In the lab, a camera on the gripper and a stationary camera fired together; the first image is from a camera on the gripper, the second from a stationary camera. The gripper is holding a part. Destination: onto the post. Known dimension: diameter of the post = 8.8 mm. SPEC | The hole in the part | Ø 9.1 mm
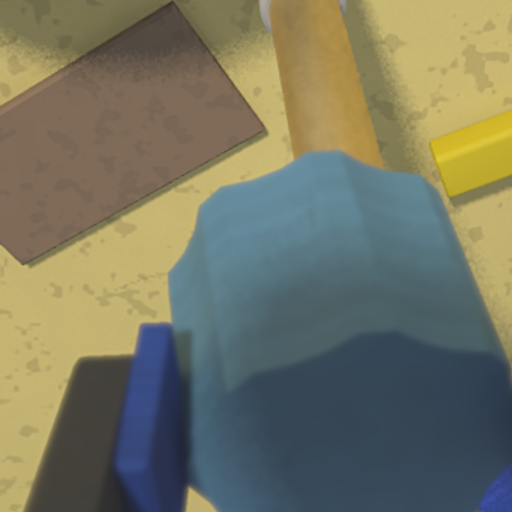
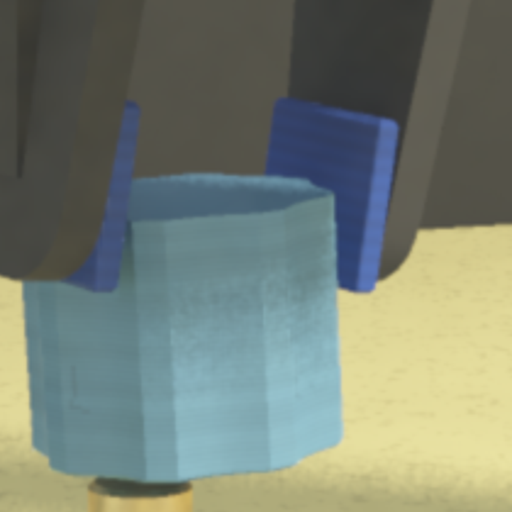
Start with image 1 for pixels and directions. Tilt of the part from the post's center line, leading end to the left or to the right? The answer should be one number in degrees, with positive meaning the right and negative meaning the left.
-3

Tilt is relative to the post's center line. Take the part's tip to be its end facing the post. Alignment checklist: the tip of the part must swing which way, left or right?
right

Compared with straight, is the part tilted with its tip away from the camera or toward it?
It's tilted with its tip toward the camera.

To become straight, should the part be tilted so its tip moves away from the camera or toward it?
It should be tilted so its tip moves away from the camera.

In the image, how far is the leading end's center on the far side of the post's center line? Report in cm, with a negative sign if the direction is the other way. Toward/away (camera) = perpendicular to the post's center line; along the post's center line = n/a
-0.2

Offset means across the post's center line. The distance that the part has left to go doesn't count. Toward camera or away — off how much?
2 mm toward the camera.

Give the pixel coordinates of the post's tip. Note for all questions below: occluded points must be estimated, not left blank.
(359, 259)

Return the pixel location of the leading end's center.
(316, 272)

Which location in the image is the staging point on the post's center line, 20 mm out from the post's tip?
(395, 421)

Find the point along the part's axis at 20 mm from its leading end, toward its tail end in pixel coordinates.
(359, 443)

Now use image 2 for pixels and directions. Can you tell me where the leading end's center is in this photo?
(189, 445)

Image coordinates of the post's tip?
(140, 480)

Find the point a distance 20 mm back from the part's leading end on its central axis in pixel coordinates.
(176, 212)

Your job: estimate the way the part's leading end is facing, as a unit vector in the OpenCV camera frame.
[0.02, 0.98, 0.22]

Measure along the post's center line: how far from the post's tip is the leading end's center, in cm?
0.3 cm

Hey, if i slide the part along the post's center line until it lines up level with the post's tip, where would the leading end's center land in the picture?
(189, 475)

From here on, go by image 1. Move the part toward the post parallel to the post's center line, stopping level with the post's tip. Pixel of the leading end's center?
(312, 253)

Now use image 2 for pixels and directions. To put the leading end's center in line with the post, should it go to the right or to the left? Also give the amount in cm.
Left, 0.4 cm
